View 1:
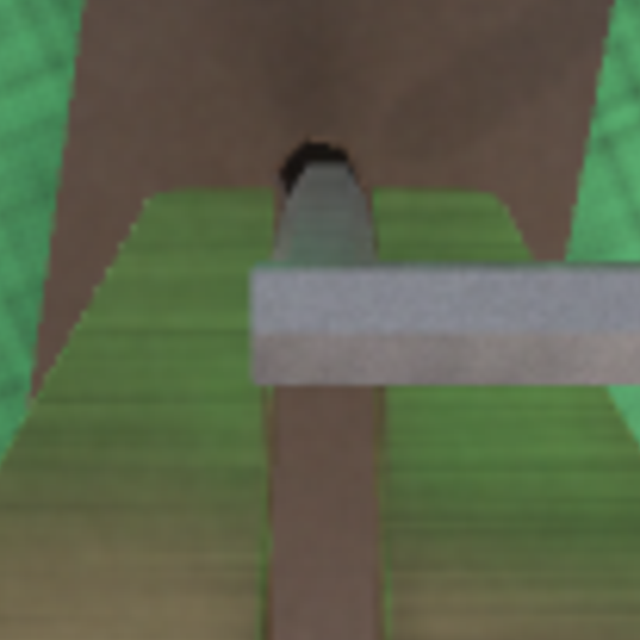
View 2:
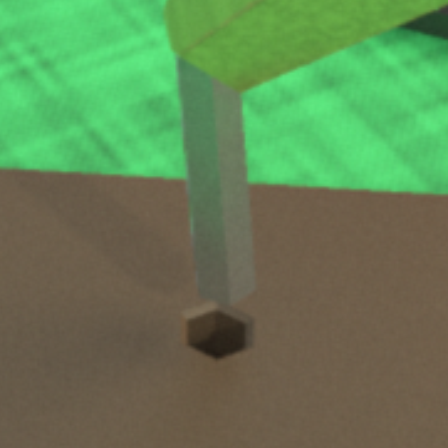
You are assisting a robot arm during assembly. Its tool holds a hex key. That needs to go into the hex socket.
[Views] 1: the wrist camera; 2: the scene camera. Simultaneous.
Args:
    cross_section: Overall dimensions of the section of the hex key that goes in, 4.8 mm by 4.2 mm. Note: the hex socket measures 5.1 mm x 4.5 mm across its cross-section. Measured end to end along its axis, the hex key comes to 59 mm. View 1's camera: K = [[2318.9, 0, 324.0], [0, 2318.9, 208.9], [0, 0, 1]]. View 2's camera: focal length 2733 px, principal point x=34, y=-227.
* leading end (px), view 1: x=326, y=200
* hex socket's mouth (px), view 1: x=318, y=179
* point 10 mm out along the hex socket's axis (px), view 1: x=317, y=213
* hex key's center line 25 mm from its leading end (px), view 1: x=324, y=239
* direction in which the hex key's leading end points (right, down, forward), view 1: [0.00, -0.08, 1.00]
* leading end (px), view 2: x=225, y=284
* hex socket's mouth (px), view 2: x=216, y=329
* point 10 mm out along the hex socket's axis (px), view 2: x=225, y=230
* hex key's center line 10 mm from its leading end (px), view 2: x=217, y=185
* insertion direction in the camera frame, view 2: [-0.03, 0.83, 0.56]
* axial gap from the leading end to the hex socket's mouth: 4.1 mm
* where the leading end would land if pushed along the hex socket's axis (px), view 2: x=221, y=324
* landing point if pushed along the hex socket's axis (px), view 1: x=326, y=186

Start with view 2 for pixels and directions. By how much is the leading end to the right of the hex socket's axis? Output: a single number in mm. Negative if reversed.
+0.3

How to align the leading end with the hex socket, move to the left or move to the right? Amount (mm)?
0.3 mm left

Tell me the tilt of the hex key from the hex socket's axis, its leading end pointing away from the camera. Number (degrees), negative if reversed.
+2

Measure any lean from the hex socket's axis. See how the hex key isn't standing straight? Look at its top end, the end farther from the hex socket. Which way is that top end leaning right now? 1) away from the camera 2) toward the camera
2

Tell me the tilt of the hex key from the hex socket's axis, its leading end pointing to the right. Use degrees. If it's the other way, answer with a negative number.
+7

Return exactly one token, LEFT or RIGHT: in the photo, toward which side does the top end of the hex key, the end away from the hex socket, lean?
LEFT

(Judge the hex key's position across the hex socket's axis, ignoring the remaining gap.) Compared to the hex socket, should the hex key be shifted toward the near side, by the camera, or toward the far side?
Toward the near side, 0.6 mm.

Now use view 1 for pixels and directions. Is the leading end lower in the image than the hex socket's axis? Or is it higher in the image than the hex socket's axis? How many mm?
0.5 mm lower

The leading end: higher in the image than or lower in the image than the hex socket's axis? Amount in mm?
0.5 mm lower
